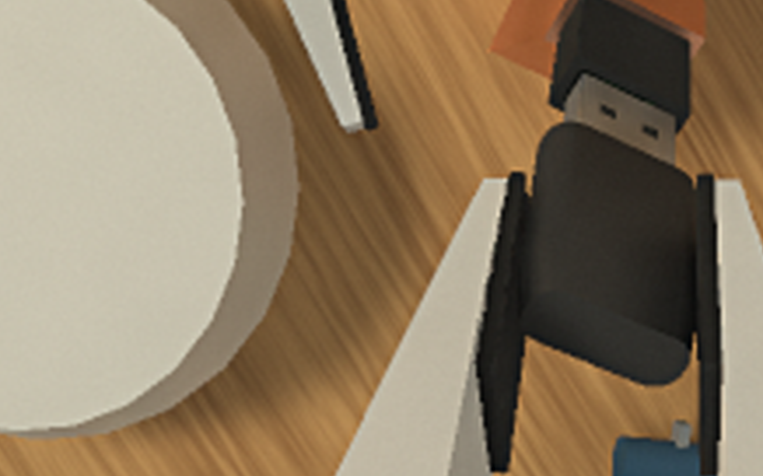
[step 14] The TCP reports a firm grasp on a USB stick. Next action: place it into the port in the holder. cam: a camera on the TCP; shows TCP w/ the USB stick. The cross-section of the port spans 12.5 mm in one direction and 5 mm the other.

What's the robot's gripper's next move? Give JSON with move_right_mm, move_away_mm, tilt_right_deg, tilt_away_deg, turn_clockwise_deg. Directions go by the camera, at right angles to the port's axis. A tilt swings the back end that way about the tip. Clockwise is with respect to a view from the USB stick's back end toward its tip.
{"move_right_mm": -0.2, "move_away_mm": 0.0, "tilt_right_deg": 0, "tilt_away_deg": 0, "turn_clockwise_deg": 0}

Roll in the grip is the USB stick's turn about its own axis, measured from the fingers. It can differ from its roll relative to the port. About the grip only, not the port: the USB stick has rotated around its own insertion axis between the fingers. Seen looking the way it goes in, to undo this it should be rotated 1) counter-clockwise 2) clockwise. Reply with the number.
1

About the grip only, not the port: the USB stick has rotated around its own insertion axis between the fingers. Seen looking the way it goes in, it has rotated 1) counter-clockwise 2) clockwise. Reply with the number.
2

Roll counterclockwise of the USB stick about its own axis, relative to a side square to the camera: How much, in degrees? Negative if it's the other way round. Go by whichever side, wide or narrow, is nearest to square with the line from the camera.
-25

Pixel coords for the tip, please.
[621, 108]

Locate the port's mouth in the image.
[619, 107]

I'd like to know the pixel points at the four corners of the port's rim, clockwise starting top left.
[581, 67], [678, 114], [656, 146], [561, 100]

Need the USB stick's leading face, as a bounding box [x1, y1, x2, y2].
[565, 71, 676, 144]

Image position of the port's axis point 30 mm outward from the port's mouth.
[608, 275]

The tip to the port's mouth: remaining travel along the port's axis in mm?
0.1 mm

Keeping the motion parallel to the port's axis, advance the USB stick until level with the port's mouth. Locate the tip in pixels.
[621, 108]

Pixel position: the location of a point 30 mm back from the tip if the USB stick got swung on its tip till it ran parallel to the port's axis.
[610, 277]
